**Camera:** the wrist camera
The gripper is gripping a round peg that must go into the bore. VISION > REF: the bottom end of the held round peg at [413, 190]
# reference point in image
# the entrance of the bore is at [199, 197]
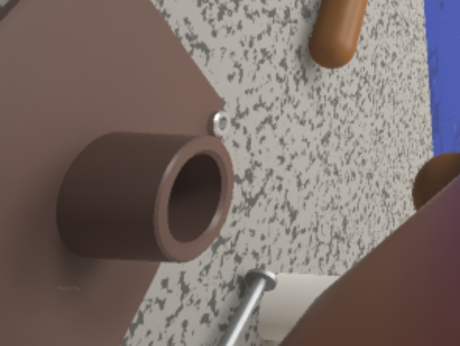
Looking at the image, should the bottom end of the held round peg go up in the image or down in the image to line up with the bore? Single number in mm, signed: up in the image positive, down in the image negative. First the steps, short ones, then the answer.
Leading end at [413, 190], bore at [199, 197]
Gap along the axis ≈ 34.2 mm
Pushed straight in, it lands at [218, 181]
Its miss has a component of 17.3 px up in the image
Scale that way ≈ 6.23 px/mm
Offset = 17.3 / 6.23 = 2.8 mm
Answer: -2.8
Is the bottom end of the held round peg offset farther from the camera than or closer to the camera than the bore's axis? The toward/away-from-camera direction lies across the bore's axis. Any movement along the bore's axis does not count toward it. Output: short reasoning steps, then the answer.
Leading end at [413, 190], bore at [199, 197]
Gap along the axis ≈ 34.2 mm
Pushed straight in, it lands at [218, 181]
Its miss has a component of 15.5 px farther from the camera
Scale that way ≈ 3.47 px/mm
Offset = 15.5 / 3.47 = 4.5 mm
Answer: farther
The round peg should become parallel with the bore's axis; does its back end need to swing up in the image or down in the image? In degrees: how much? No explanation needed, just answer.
down, 2 deg
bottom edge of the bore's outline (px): [190, 243]
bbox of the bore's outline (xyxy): [170, 154, 225, 243]
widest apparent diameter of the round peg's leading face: 16 px
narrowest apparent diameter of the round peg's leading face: 4 px
